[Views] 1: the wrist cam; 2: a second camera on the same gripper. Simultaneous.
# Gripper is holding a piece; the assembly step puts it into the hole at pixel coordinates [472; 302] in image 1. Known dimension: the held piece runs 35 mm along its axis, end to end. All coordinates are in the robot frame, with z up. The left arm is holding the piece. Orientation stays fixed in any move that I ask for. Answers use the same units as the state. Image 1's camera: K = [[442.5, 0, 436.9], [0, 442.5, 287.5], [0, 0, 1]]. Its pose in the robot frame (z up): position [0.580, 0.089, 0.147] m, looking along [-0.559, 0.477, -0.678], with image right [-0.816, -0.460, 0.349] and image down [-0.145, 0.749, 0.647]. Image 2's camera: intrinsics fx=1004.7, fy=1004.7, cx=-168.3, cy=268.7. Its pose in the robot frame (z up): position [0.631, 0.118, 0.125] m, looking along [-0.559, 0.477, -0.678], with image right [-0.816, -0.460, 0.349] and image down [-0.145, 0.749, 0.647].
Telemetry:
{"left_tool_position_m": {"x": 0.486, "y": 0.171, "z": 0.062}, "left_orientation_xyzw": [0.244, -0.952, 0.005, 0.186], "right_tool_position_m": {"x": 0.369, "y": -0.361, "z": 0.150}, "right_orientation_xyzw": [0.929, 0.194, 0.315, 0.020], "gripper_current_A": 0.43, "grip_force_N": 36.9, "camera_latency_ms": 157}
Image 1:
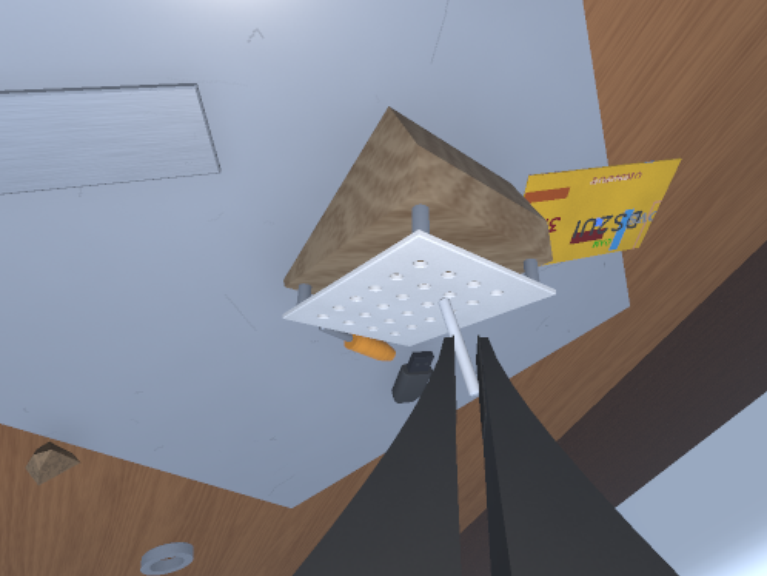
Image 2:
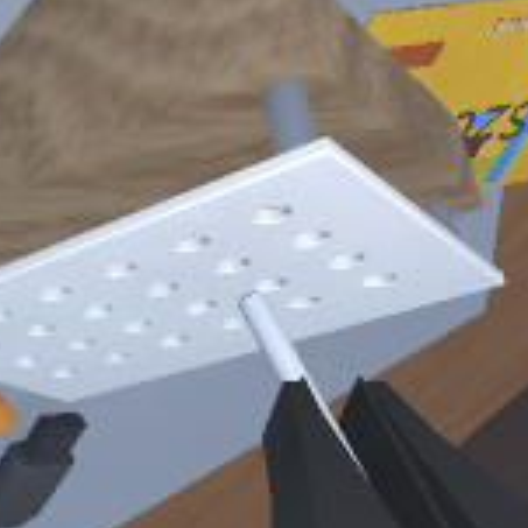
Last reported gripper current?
0.43 A
